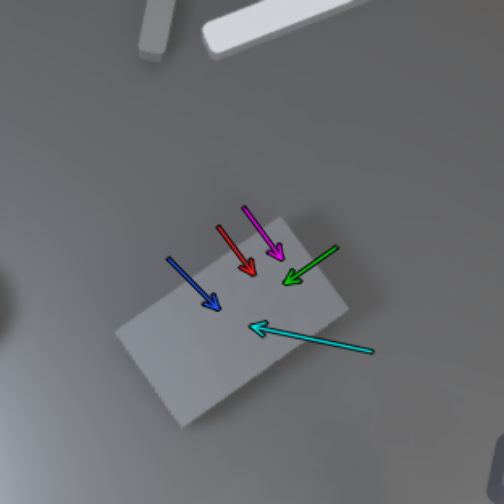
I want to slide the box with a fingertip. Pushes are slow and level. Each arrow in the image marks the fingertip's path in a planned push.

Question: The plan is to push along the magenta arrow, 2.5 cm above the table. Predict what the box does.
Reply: It slides, and turns clockwise by about 20° (seen from above).

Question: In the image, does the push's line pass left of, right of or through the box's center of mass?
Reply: Right of it

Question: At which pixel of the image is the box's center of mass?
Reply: (230, 323)

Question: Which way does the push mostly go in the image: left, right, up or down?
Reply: down

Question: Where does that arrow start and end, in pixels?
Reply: From (244, 208) to (281, 258)
